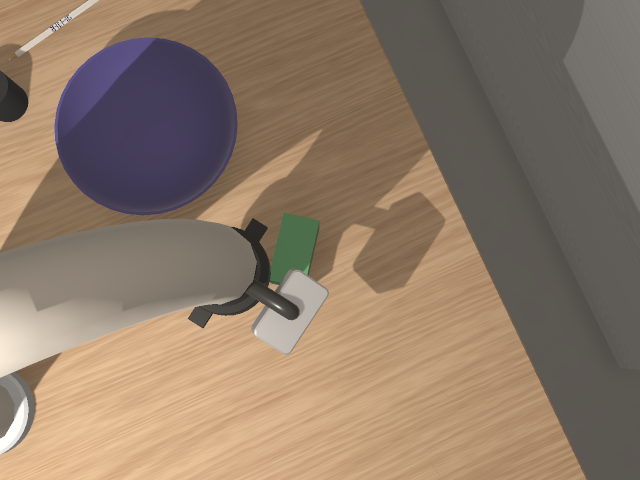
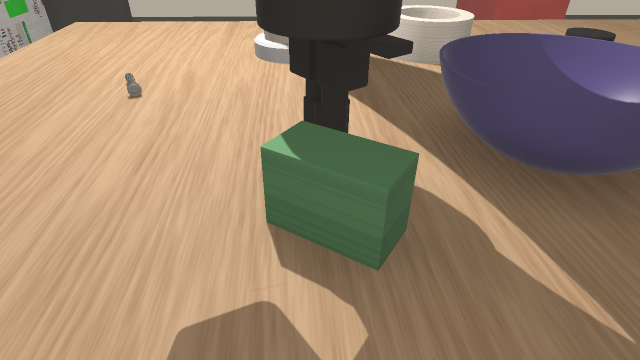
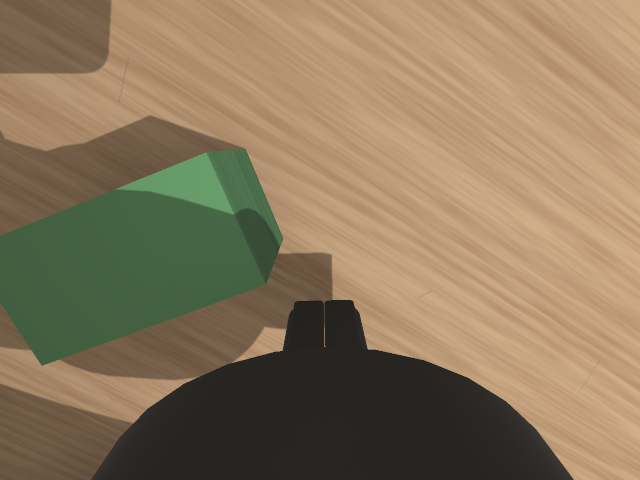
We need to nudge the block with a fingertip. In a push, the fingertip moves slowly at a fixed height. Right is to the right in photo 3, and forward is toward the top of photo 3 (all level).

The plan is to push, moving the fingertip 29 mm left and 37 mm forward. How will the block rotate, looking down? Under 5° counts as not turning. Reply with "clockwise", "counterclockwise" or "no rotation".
counterclockwise
